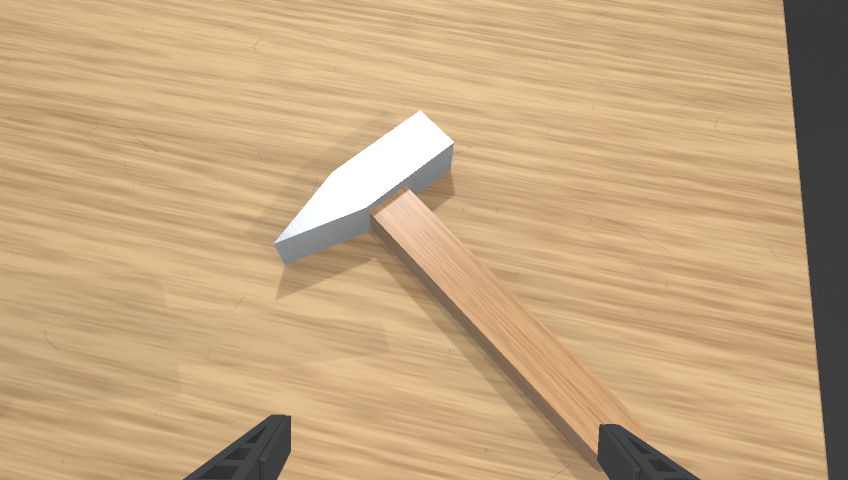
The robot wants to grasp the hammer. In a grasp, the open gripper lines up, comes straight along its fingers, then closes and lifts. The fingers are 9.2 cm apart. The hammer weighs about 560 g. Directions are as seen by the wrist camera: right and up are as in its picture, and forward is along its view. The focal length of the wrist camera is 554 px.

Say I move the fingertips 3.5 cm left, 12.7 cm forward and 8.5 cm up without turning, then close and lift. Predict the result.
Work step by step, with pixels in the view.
Open fingertips: [282, 188] and [456, 193]
Their height above the table: 2.1 cm
Way in: clear.
The fingers overlap it by 1.1 cm from their tips.
They meet a corner or a slope.
That's too steep for friction to hold.
Answer: It slips out of the fingers as they lift.

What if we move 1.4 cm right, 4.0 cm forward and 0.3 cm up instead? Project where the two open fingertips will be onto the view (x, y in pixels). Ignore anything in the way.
[354, 387] and [601, 394]

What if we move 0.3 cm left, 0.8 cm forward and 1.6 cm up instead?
[288, 372] and [581, 381]

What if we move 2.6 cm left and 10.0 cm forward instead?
[287, 360] and [479, 366]

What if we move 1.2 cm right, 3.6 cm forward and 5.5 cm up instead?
[346, 246] and [598, 254]
